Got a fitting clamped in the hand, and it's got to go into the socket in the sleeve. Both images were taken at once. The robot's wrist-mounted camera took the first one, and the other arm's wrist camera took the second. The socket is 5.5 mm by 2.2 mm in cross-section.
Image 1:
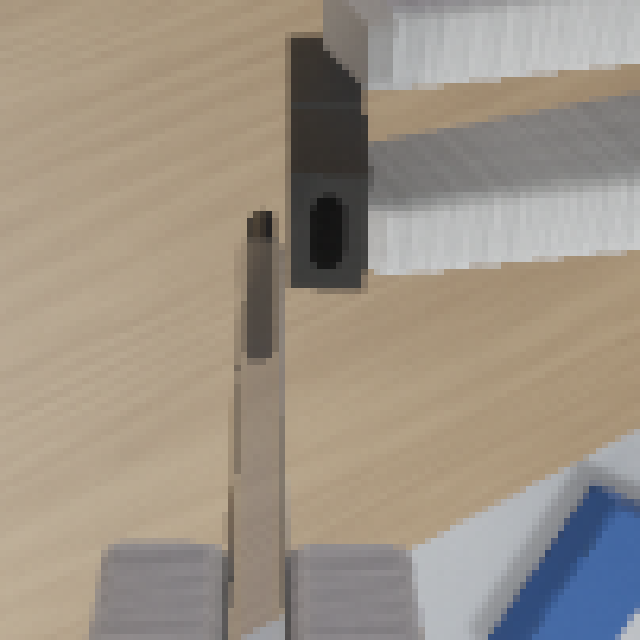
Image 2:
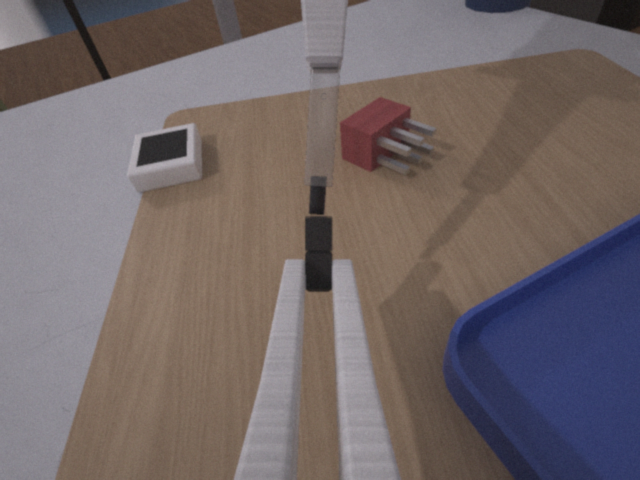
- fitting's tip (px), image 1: (261, 243)
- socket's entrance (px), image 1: (327, 232)
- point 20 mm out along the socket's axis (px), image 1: (332, 389)
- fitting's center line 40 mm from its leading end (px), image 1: (257, 561)
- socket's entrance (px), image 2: (318, 217)
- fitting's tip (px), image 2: (316, 214)
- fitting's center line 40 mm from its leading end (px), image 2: (324, 84)
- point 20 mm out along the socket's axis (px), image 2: (318, 151)
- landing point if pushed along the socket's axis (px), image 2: (316, 215)
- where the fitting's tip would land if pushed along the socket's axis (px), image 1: (261, 241)
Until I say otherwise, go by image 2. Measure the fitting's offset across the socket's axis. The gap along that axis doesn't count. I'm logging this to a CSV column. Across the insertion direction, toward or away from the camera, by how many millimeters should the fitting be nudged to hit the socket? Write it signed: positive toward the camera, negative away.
4.4
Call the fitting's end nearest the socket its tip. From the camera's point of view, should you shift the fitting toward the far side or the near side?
The near side
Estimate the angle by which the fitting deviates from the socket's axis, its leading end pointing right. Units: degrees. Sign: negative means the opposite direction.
-4
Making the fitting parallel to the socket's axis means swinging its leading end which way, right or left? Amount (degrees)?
right, 4°
